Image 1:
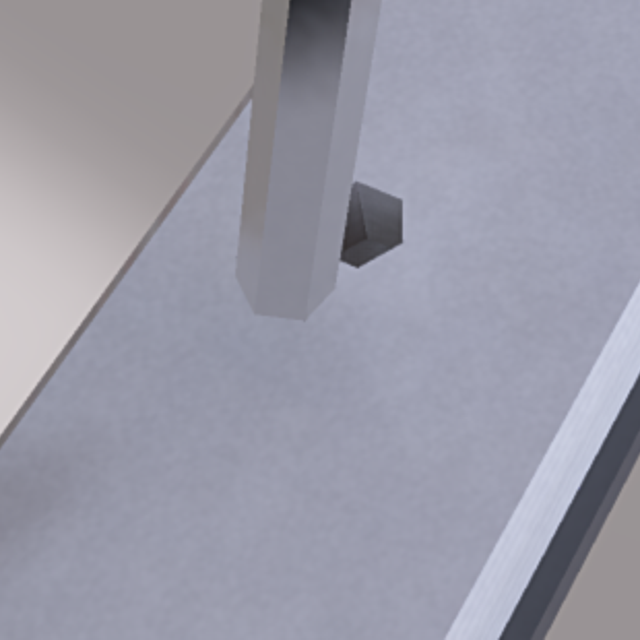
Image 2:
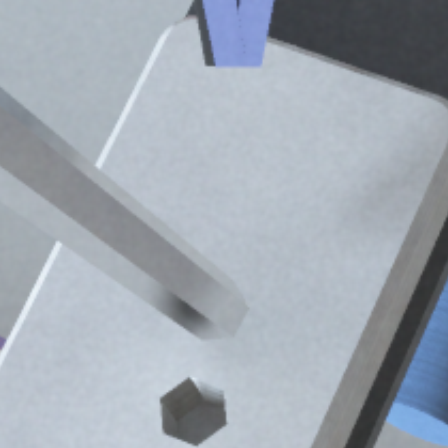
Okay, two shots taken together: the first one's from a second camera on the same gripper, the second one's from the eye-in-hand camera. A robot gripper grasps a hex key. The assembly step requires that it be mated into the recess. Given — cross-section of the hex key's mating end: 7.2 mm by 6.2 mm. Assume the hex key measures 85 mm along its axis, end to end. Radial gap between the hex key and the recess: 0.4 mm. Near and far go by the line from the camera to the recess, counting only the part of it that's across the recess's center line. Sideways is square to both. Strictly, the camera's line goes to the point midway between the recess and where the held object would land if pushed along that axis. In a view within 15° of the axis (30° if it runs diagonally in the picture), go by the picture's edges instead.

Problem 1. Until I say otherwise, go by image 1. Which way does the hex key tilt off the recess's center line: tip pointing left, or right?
Left

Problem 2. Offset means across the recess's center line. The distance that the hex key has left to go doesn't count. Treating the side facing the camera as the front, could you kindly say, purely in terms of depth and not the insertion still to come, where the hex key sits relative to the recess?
In front of it

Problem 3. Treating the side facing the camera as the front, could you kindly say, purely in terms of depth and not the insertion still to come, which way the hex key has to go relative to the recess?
Toward the back

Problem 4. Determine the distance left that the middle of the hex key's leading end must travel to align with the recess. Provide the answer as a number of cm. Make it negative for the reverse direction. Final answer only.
-0.61

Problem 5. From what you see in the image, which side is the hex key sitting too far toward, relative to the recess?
The left

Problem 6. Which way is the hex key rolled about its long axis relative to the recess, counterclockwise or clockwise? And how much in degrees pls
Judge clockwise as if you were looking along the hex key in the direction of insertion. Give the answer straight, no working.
Counterclockwise, 23 degrees

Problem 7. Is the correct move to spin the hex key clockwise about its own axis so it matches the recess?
Yes

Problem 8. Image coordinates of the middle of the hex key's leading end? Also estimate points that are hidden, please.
(284, 285)

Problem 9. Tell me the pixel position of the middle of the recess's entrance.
(357, 224)

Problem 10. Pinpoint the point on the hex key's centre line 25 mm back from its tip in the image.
(313, 68)

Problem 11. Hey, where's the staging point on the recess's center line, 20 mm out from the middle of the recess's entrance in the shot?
(328, 72)

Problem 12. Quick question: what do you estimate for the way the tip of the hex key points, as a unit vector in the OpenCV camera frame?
[-0.25, 0.61, 0.75]

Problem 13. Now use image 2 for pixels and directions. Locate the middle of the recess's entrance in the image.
(193, 411)

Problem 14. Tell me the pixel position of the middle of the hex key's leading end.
(219, 311)

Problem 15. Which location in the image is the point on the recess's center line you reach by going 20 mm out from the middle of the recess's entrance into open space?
(151, 347)

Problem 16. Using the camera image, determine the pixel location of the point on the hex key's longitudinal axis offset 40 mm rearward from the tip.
(39, 175)

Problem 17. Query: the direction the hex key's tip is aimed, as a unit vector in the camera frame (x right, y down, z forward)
[0.25, 0.18, 0.95]

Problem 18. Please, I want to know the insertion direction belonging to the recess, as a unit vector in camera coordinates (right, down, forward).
[0.07, 0.27, 0.96]

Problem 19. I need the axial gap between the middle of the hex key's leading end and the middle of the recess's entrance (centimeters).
0.58 cm

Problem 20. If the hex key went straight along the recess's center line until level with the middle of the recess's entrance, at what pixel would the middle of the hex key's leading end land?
(229, 331)

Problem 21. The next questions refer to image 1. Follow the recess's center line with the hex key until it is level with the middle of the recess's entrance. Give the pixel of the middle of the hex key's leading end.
(294, 324)
